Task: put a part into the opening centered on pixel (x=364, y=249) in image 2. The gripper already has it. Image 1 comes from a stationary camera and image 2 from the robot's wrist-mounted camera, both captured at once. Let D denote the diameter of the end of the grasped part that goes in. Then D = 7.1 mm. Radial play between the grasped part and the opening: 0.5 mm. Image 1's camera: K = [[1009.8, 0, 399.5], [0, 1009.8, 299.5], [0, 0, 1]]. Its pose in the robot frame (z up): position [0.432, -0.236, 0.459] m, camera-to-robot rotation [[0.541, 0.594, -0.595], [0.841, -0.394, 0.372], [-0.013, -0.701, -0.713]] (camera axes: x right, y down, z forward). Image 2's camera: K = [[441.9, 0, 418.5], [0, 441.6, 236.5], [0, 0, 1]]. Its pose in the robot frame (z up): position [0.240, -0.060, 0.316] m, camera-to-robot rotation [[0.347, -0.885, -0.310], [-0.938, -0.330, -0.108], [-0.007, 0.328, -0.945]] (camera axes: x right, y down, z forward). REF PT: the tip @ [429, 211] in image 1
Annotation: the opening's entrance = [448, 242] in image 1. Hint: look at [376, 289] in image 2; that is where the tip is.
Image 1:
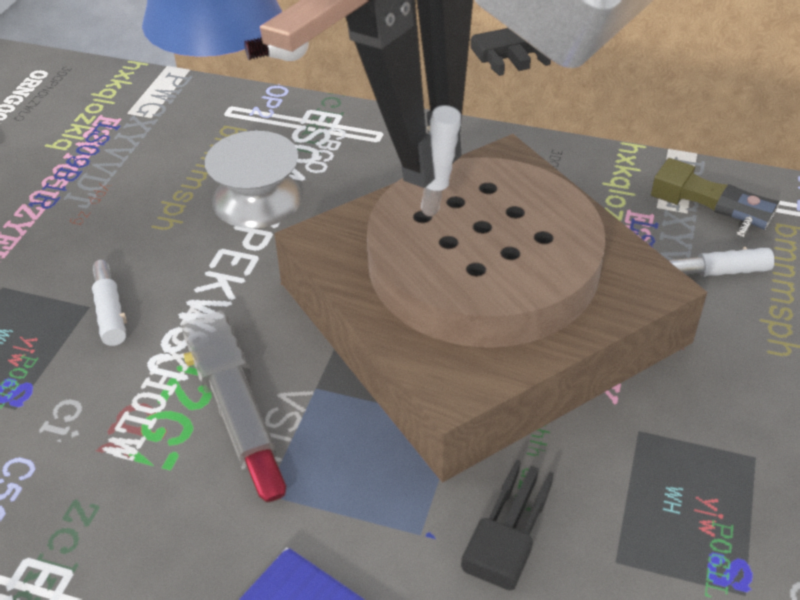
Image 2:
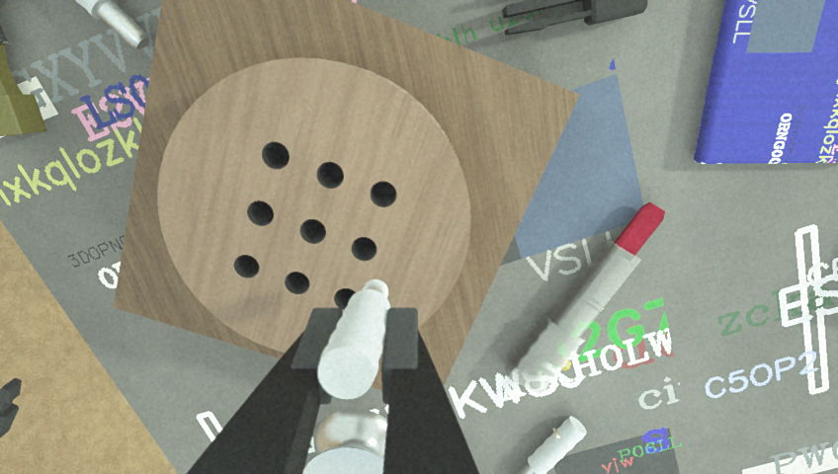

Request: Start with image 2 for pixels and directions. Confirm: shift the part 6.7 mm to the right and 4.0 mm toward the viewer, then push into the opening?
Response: Not yet. That move goes the wrong way. Swing the part's rear end 3 degrees to the right and 8 degrees away from the viewer, pivoting on its tip. Move the part 6.7 mm to the left and 4.0 mm toward the viewer. Then slide it straight in.
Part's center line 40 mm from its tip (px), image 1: [443, 132]
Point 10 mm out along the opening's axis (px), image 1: [449, 223]
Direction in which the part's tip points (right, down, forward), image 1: [-0.11, 0.64, 0.76]
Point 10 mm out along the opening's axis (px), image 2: [359, 261]
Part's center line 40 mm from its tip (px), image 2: [353, 353]
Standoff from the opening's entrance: 17.3 mm
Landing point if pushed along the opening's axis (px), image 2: [381, 265]
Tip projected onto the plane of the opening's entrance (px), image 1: [429, 244]
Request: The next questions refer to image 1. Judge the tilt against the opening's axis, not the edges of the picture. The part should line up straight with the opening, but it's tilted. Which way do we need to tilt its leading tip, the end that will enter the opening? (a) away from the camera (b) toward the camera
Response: b
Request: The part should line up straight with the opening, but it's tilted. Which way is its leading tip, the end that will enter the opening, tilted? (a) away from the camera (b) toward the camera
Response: a
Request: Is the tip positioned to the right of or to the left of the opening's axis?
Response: Left
